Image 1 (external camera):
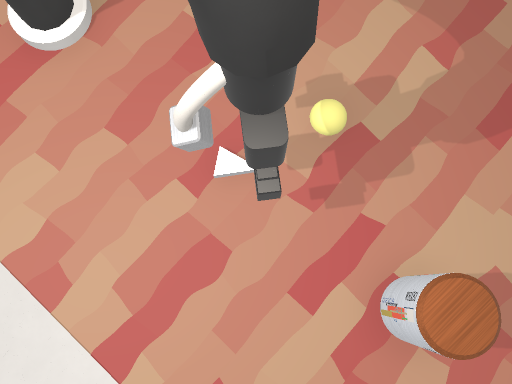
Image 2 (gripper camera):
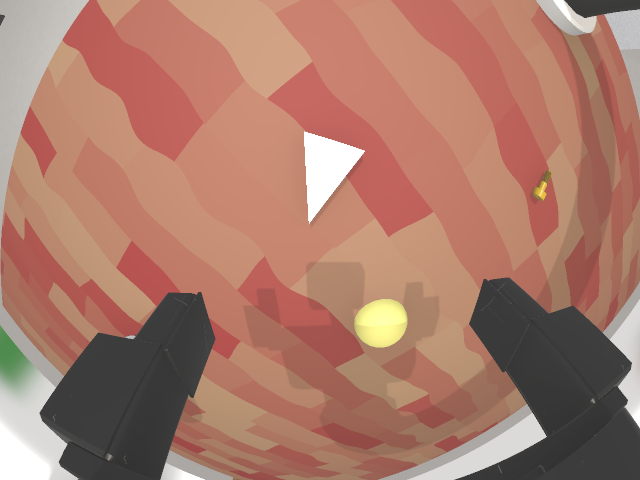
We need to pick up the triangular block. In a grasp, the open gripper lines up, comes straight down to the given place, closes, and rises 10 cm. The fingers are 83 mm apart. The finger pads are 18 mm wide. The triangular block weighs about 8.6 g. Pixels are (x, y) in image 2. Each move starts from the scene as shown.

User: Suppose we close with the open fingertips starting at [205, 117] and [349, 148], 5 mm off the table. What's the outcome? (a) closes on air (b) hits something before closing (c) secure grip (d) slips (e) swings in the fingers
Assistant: b

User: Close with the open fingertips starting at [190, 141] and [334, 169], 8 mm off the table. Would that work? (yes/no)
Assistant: no

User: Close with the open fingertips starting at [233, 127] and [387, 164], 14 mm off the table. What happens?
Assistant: A finger catches its edge, and pushes it aside.

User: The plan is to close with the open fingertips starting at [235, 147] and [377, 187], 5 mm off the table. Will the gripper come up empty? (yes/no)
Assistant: no

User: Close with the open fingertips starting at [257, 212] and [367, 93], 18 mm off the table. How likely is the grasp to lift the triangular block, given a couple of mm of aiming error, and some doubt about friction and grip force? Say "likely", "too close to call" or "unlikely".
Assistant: unlikely

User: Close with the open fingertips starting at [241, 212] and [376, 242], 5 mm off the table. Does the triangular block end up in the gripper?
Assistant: Yes

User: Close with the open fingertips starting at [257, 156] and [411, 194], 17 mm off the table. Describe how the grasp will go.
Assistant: A finger catches its edge, and pushes it aside.
